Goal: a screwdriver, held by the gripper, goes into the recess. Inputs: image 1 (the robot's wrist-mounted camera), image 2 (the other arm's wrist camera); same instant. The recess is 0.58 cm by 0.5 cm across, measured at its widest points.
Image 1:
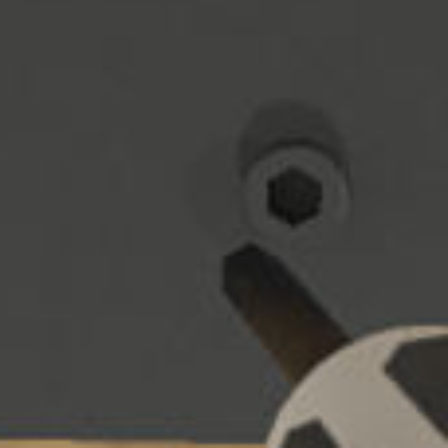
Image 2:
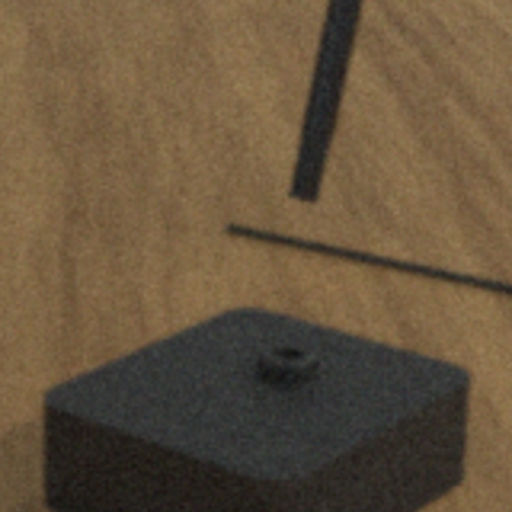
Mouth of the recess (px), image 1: (293, 197)
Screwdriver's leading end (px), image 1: (249, 272)
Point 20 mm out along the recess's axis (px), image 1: (272, 229)
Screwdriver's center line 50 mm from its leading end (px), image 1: (369, 420)
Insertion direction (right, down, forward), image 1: [-0.08, -0.12, 0.99]
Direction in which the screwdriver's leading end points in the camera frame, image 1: [-0.34, -0.16, 0.93]
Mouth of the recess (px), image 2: (288, 352)
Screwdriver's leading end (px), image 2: (302, 199)
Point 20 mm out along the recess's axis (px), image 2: (292, 234)
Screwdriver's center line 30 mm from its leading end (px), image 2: (343, 10)
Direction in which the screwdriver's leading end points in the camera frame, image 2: [-0.21, 0.97, 0.10]
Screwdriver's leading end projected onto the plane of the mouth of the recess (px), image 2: (297, 359)
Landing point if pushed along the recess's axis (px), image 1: (280, 225)
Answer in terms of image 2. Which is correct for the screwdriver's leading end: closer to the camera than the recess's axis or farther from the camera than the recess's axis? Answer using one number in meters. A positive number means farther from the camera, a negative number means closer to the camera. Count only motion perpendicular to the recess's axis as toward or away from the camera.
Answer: -0.0025
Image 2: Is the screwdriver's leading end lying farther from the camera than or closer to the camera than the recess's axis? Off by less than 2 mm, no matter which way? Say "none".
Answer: Closer
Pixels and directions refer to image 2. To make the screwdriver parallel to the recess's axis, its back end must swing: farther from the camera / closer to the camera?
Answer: Closer
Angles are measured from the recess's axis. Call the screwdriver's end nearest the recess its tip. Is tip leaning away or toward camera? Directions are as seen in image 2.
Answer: toward
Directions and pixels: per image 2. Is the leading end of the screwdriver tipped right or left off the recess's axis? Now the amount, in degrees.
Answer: Left, 10°
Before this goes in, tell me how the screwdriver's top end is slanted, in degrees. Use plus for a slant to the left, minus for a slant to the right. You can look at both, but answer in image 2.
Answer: -10°
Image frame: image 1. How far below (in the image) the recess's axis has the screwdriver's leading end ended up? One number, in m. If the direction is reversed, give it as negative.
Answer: 0.0026
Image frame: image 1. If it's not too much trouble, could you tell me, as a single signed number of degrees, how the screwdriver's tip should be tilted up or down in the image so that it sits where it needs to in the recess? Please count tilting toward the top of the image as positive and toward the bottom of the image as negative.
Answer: -2°
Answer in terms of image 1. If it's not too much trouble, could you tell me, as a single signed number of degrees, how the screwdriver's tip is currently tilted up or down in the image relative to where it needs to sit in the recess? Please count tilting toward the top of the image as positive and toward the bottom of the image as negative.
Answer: +2°
